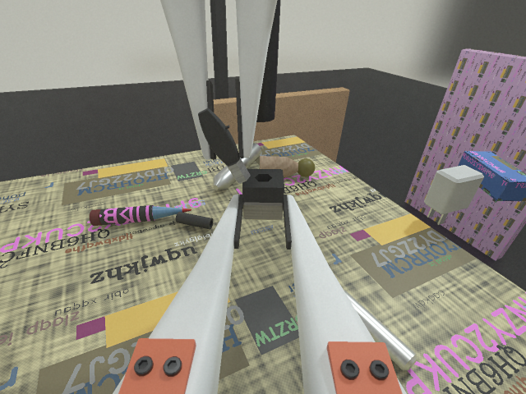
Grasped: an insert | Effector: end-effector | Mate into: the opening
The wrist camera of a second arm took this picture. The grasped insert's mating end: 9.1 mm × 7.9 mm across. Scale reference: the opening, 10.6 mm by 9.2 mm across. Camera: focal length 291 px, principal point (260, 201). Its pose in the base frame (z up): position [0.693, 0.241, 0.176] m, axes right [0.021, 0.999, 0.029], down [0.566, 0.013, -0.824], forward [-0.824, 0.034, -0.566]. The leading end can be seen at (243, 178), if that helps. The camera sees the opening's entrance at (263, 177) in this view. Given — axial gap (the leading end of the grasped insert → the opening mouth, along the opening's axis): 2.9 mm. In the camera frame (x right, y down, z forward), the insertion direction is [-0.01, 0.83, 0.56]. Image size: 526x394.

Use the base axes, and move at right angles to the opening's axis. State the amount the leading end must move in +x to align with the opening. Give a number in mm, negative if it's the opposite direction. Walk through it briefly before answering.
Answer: Move right ≈ 11.4 mm, along [0.00, 1.00, 0.02]
Move away from the camera ≈ 6.1 mm, along [-1.00, 0.00, -0.01]
x: 11.4 × 0.0 + 6.1 × -1.0 = -6.1 mm
Answer: -6.1

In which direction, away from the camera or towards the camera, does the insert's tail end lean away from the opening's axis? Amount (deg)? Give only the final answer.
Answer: 2° towards

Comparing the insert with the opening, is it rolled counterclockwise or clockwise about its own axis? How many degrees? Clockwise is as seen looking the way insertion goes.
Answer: Hard to tell from this view: probably between 25° clockwise and 4° counterclockwise. I'd look again from closer, or from another side.

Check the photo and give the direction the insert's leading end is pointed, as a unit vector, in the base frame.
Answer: [-0.02, 0.46, -0.89]

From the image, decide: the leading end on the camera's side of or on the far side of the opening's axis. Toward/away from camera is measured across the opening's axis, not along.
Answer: camera's side

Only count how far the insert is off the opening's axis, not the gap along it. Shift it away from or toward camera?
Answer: Away

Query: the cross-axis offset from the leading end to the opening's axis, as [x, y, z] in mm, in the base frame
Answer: [-6.1, 11.3, 0.2]

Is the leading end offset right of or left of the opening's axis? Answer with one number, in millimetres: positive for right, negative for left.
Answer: -11.4

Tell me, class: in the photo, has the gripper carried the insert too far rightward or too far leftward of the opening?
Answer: It has carried it too far leftward.

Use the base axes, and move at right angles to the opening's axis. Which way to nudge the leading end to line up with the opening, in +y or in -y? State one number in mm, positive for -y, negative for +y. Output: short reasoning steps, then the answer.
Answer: Move right ≈ 11.4 mm, along [0.00, 1.00, 0.02]
Move away from the camera ≈ 6.1 mm, along [-1.00, 0.00, -0.01]
y: 11.4 × 1.0 + 6.1 × 0.0 = 11.4 mm
Answer: -11.4

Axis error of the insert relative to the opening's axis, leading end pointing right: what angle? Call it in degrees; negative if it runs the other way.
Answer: 26

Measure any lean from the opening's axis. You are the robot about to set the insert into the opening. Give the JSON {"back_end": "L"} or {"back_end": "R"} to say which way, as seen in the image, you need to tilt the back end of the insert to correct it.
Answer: {"back_end": "R"}
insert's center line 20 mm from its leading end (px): (225, 149)
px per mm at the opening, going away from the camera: 0.8
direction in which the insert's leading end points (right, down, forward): [0.43, 0.73, 0.54]
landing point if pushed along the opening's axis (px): (243, 183)
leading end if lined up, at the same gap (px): (263, 173)
